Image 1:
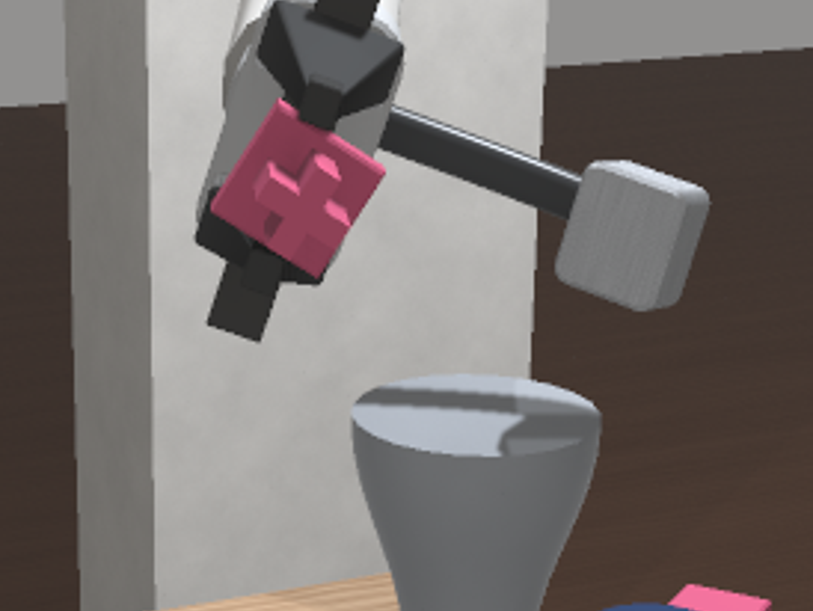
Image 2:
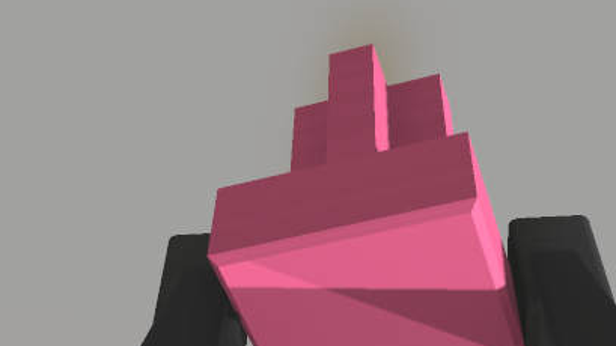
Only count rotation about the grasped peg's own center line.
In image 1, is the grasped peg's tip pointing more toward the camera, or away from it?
toward
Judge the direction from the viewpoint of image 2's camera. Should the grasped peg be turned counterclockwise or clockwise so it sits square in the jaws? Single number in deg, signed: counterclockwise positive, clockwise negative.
-14
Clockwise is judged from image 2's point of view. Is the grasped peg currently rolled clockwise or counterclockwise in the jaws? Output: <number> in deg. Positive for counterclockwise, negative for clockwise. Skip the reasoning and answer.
14
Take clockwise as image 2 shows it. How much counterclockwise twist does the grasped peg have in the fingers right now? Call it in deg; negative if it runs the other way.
14
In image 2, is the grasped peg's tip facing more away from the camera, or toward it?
away
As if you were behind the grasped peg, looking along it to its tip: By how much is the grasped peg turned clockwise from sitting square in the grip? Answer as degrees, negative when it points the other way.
-14
